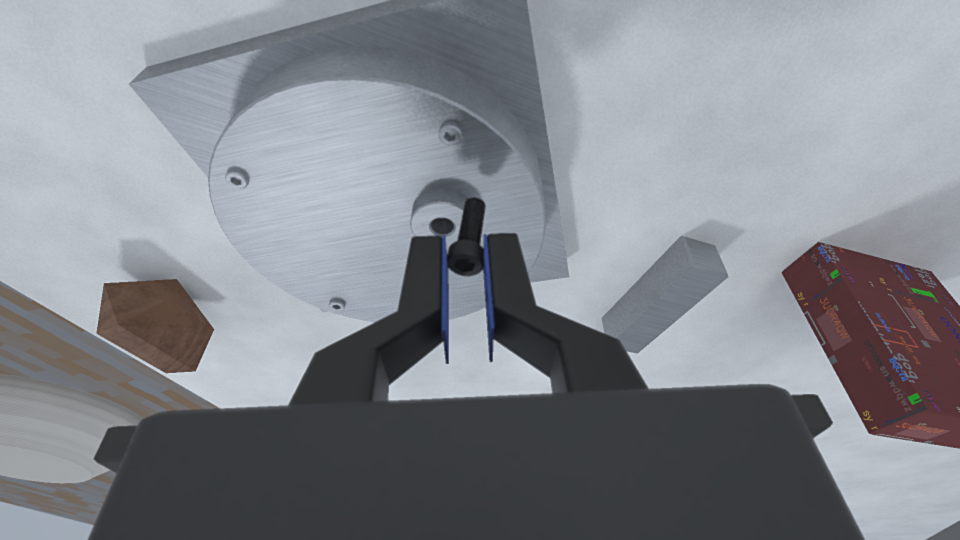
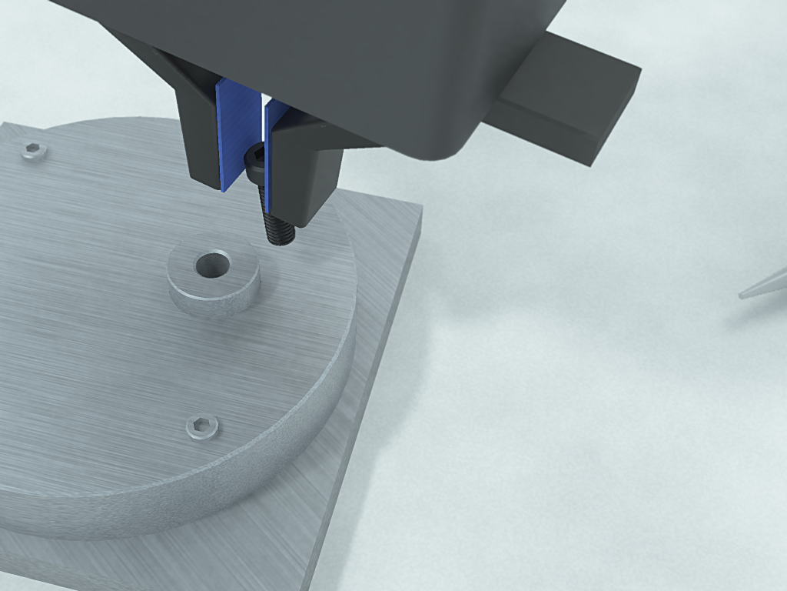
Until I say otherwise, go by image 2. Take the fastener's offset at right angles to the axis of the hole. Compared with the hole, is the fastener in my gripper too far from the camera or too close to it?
It's too far from the camera.
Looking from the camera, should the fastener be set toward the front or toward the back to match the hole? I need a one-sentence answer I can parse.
It should be set toward the front.
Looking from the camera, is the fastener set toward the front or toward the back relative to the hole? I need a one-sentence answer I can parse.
It is set toward the back.
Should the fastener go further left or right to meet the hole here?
left
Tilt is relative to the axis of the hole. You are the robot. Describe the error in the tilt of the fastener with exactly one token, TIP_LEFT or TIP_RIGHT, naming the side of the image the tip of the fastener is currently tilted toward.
TIP_RIGHT
